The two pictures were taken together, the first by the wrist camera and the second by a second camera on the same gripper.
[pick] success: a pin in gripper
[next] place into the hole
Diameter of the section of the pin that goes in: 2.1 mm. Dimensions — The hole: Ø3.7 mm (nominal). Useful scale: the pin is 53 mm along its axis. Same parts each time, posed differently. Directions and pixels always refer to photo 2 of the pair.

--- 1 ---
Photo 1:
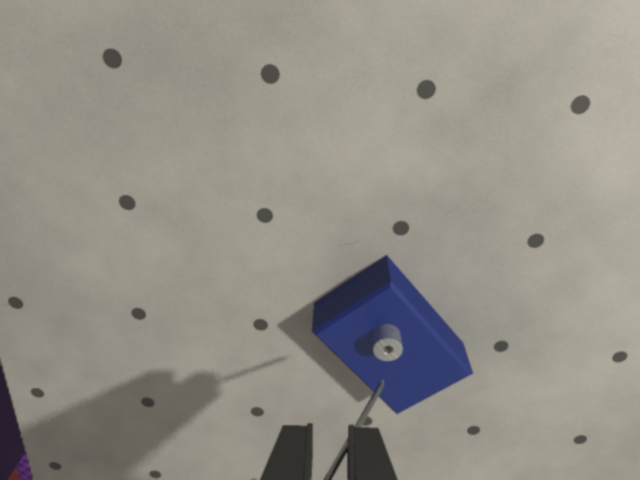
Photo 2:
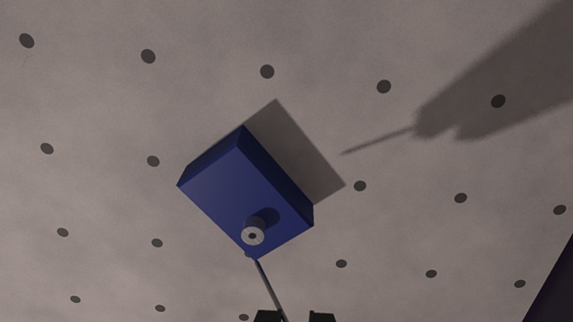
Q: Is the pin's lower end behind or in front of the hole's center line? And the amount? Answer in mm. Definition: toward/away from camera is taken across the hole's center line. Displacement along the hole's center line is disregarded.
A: In front, 0.8 mm
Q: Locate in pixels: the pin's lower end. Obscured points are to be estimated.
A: (254, 258)
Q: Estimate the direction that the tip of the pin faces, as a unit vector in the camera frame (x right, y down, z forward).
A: [-0.39, -0.47, 0.79]
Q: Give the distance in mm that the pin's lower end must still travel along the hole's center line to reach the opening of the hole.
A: 15.5 mm

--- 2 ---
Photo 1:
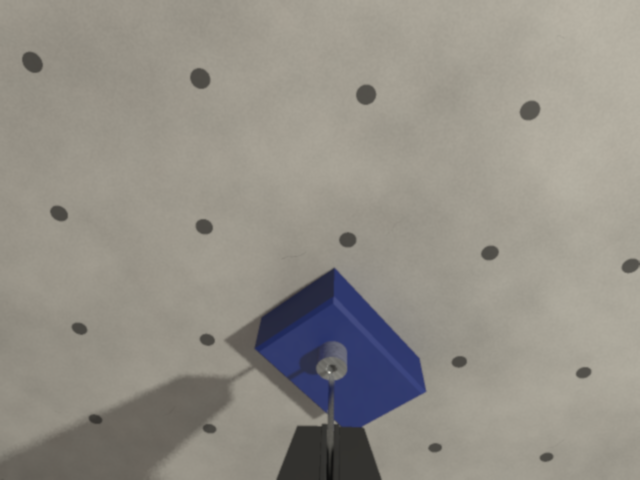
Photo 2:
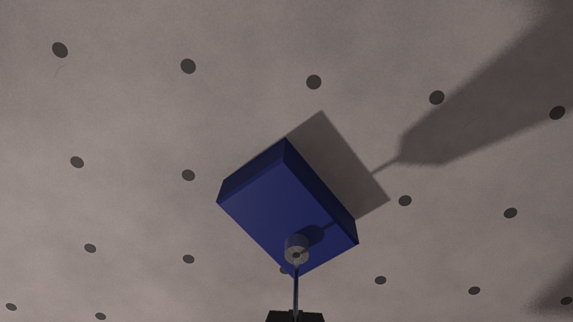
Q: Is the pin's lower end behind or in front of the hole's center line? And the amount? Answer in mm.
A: 0.0 mm
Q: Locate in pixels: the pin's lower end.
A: (296, 256)
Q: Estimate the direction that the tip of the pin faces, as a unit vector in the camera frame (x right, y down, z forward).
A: [0.03, -0.47, 0.88]
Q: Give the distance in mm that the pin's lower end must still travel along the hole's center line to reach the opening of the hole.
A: 1.0 mm

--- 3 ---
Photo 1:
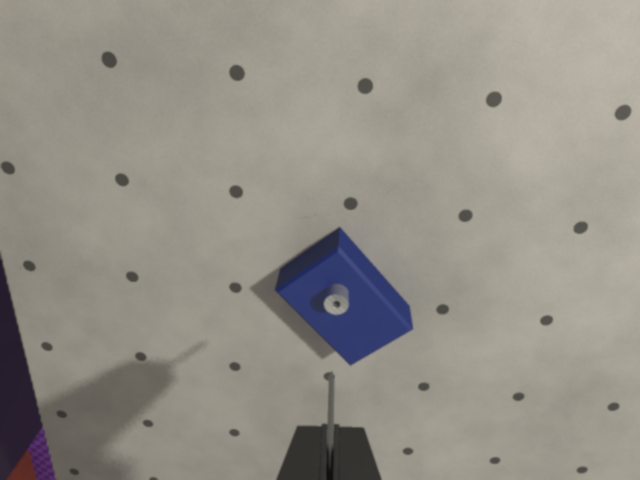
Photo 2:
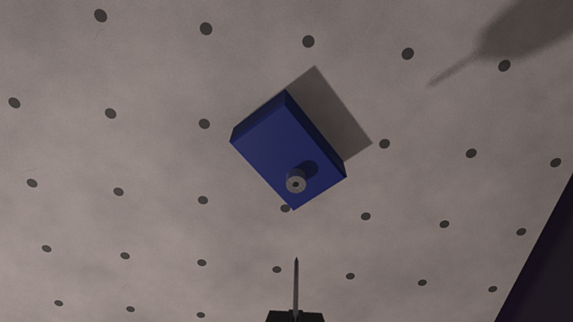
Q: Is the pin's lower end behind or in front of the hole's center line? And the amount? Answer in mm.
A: Behind, 6.9 mm
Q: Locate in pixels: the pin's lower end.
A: (296, 256)
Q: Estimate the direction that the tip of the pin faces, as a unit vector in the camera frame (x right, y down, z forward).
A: [0.03, -0.47, 0.88]
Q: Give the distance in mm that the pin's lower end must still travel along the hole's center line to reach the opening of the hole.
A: 49.9 mm

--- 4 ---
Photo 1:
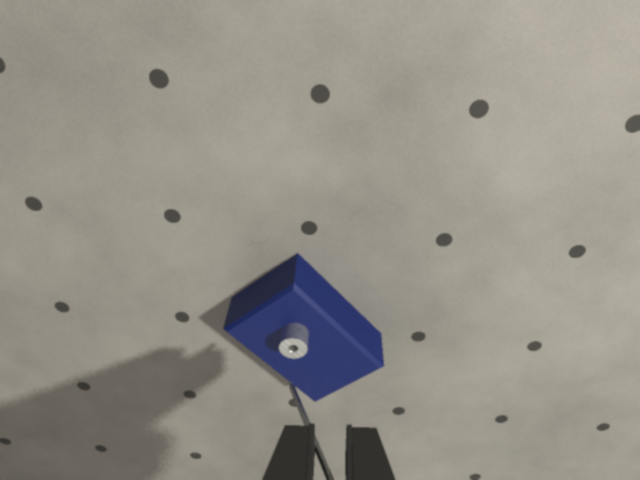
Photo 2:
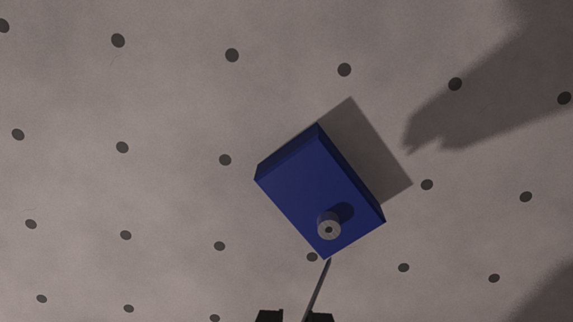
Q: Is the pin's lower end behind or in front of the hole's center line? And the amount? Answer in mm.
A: Behind, 2.5 mm
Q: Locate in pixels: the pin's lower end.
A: (331, 256)
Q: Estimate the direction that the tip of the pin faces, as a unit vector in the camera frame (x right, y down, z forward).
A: [0.37, -0.51, 0.78]
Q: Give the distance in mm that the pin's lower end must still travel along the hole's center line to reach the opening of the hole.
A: 17.8 mm

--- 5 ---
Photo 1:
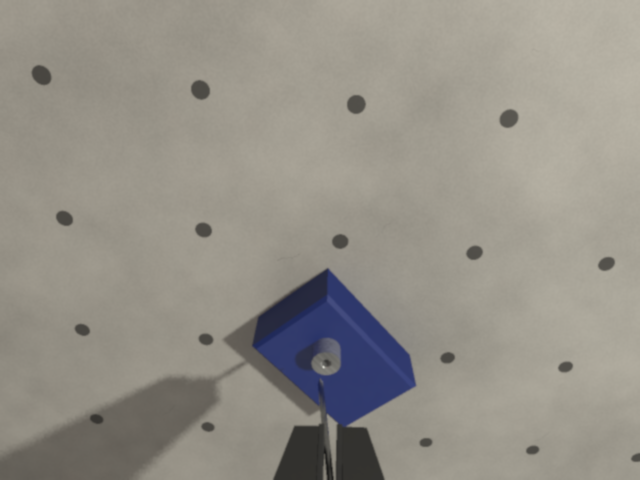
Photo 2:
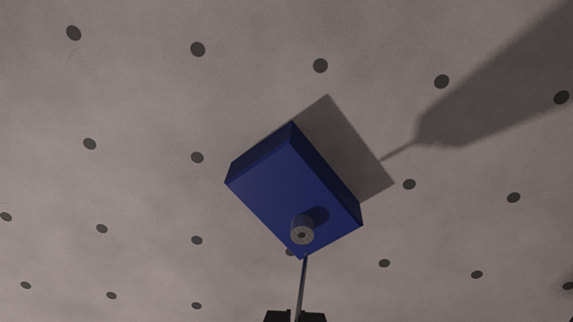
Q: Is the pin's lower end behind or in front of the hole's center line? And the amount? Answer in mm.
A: Behind, 1.6 mm
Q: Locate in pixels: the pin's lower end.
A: (306, 252)
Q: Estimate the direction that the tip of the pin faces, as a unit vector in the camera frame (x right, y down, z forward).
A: [0.13, -0.55, 0.82]
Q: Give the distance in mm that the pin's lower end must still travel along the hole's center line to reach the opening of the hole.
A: 9.6 mm
